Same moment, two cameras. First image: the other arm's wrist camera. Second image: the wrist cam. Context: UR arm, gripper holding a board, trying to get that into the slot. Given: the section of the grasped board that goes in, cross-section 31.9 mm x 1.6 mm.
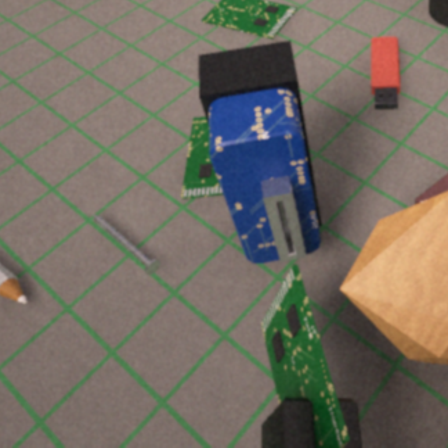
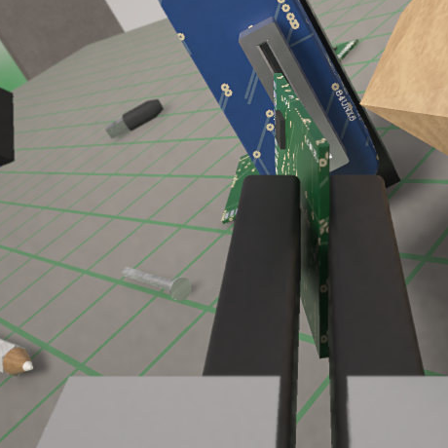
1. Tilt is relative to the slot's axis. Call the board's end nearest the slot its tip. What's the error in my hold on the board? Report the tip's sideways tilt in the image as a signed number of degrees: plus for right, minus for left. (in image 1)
-7°
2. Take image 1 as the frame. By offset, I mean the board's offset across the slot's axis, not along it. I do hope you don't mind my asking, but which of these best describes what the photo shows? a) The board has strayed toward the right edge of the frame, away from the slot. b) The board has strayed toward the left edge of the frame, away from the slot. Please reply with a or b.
b
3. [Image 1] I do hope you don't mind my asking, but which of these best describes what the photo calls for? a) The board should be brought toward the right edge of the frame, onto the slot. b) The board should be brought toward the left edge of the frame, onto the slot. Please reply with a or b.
a
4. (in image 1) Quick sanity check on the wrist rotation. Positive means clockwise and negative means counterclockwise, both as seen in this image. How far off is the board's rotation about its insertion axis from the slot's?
27°
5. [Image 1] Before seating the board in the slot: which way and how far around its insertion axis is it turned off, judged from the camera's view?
clockwise 27°
